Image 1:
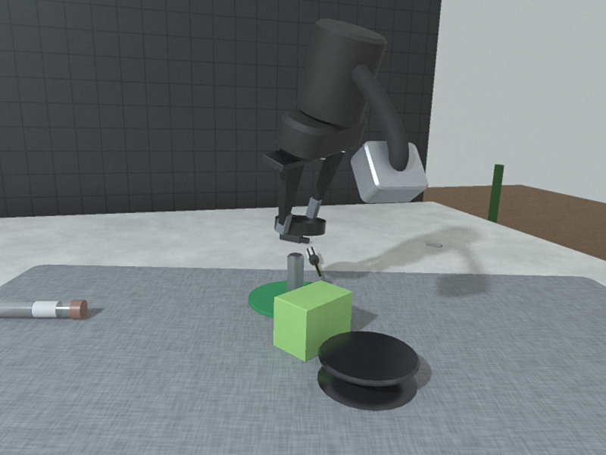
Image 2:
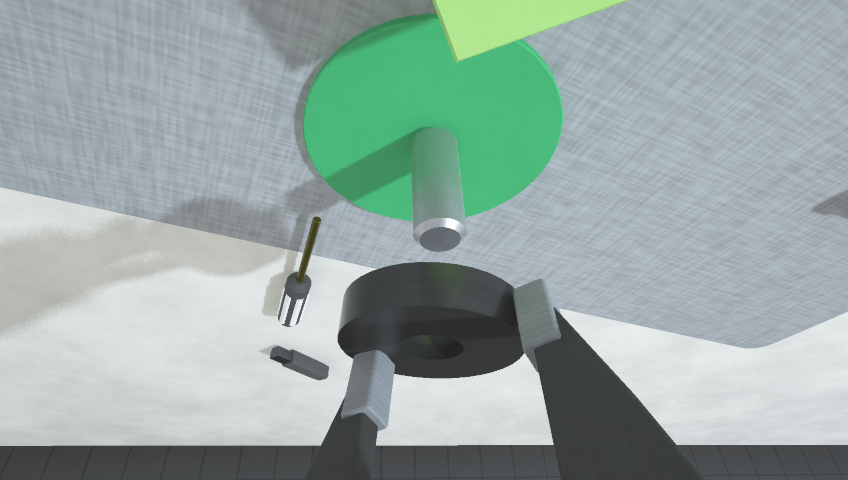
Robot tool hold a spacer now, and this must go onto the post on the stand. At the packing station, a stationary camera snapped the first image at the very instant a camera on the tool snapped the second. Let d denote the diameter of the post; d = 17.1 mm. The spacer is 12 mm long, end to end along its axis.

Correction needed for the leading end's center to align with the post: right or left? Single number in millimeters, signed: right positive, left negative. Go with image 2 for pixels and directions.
3
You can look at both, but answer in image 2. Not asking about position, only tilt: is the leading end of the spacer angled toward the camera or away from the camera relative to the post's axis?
Toward
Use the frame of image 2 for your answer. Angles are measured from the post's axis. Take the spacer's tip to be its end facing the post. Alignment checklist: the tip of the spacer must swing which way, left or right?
left
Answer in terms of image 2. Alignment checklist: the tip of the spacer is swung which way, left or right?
right
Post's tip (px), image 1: (295, 254)
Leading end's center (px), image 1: (299, 230)
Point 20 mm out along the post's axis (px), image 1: (296, 235)
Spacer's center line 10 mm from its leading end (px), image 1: (300, 220)
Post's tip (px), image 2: (440, 239)
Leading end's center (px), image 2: (432, 307)
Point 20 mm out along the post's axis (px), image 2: (443, 294)
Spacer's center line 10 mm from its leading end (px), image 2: (431, 340)
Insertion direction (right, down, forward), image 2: [-0.03, -0.80, 0.60]
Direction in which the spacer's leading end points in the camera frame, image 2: [0.05, -0.83, 0.56]
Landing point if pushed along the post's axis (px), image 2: (429, 239)
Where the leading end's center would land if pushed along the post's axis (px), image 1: (299, 254)
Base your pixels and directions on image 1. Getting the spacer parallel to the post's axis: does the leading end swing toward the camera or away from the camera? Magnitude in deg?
Away, 4°
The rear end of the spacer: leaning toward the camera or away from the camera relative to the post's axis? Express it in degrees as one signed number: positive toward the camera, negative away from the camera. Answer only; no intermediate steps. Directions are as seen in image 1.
-4
